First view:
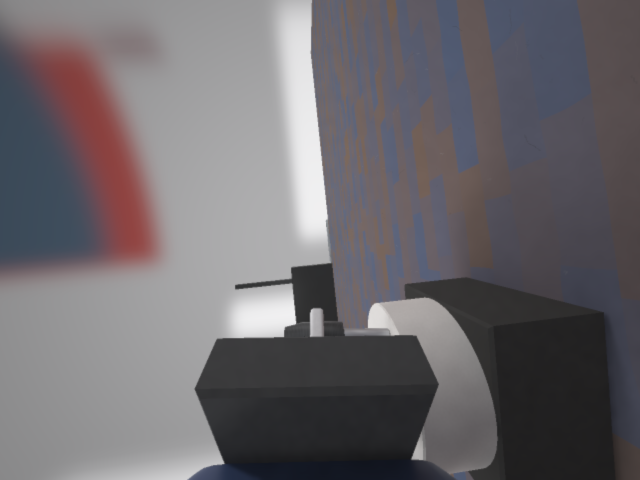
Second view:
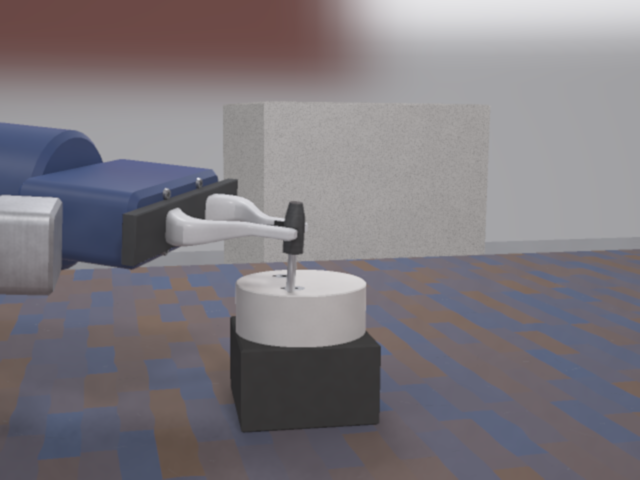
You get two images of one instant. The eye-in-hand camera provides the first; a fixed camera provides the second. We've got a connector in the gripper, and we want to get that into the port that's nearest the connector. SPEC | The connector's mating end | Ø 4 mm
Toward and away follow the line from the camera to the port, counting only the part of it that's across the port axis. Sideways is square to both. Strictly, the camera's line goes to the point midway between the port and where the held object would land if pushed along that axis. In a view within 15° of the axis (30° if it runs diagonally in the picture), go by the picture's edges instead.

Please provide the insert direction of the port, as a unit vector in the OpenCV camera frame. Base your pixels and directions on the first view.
[0.99, -0.10, 0.06]
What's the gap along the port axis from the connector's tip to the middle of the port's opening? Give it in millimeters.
0.3 mm
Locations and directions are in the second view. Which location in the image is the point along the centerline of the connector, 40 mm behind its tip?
[296, 202]
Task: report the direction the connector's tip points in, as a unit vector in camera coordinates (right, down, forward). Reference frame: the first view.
[1.00, -0.01, 0.02]
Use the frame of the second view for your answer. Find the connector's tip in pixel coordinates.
[290, 291]
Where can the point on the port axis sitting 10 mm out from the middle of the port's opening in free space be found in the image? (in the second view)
[293, 266]
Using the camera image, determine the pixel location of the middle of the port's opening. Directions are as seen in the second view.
[293, 288]
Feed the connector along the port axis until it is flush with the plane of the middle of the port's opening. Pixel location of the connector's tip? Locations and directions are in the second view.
[290, 292]
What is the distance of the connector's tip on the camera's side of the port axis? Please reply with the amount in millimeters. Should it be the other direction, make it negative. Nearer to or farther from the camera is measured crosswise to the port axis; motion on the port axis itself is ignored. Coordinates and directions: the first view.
6.2
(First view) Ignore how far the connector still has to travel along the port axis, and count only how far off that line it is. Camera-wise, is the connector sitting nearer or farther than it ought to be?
nearer
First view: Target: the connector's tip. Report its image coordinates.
[389, 333]
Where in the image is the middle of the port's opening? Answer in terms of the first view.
[389, 351]
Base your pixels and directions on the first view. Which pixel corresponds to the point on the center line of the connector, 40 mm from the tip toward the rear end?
[285, 335]
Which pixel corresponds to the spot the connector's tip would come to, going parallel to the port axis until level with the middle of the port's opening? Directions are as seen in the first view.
[390, 333]
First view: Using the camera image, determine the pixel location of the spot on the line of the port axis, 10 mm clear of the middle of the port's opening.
[364, 354]
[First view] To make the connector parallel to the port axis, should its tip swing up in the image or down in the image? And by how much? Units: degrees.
Up, 6 degrees
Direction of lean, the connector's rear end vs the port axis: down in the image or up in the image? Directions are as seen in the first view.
Up
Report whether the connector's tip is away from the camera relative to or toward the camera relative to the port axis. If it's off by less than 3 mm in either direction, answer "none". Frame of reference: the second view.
Toward
